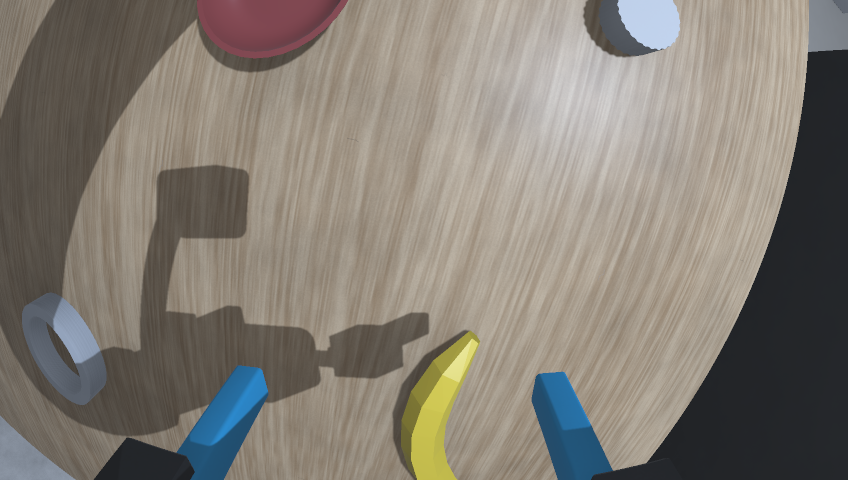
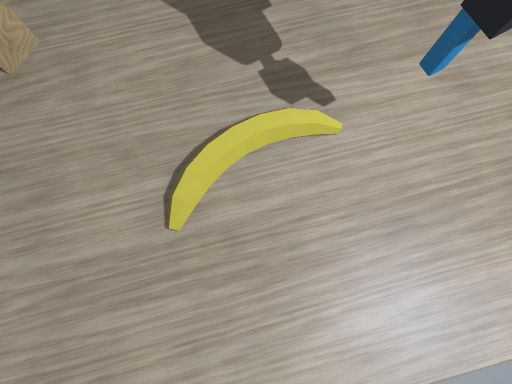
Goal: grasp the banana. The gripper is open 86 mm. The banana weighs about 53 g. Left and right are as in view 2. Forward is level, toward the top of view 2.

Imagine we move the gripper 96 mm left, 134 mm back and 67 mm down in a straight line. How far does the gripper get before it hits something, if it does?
About 161 mm
